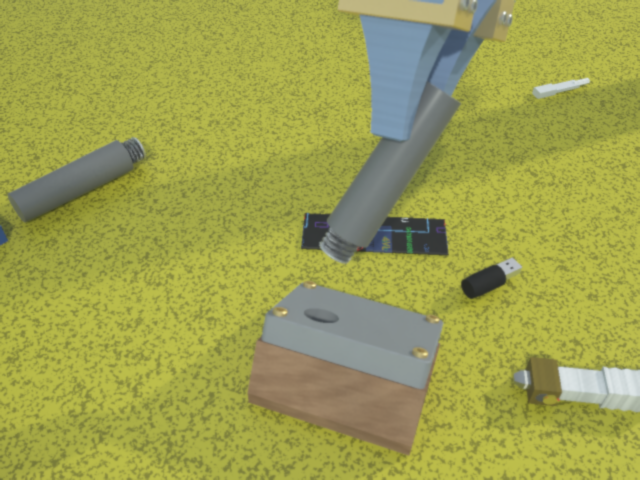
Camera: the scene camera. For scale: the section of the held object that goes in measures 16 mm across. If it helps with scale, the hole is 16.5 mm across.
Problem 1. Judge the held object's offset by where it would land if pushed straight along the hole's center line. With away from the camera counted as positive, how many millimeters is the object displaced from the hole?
-3.1 mm
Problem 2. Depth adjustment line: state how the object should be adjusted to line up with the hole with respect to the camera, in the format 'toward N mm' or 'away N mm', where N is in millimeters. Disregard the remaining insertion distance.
away 3.1 mm
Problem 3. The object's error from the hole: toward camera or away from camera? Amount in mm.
Toward camera, 3.1 mm.
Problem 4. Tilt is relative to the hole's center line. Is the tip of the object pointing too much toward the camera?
No
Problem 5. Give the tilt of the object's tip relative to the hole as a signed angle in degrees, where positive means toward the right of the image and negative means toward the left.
-20.9°
